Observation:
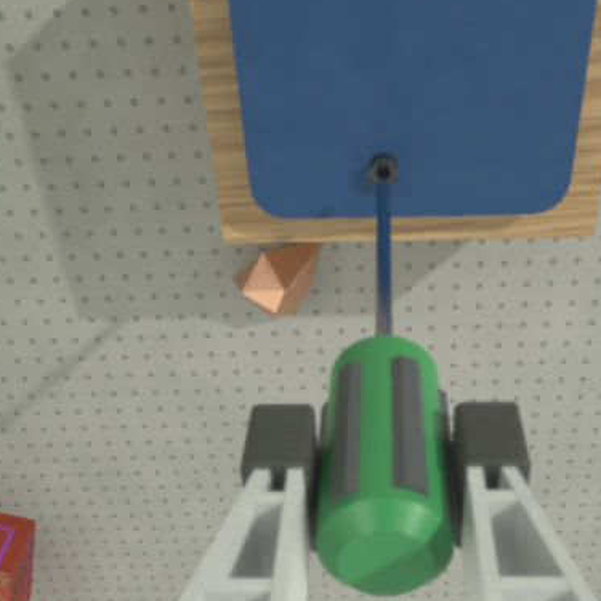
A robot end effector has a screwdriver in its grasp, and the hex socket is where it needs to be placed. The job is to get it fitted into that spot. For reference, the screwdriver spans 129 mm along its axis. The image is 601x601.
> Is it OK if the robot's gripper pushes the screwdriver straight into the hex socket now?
Yes. It's lined up and straight, so push it straight in.
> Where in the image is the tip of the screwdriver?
(383, 184)
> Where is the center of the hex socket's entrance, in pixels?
(383, 173)
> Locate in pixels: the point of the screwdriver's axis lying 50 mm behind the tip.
(383, 280)
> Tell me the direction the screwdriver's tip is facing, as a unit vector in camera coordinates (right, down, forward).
[0.02, -0.66, 0.75]
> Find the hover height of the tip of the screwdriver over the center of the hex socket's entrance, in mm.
6.9 mm
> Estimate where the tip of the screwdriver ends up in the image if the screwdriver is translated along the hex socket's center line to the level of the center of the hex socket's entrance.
(383, 173)
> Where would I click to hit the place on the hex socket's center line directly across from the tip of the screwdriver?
(383, 184)
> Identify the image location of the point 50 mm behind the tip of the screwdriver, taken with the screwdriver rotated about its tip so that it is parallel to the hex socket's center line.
(384, 280)
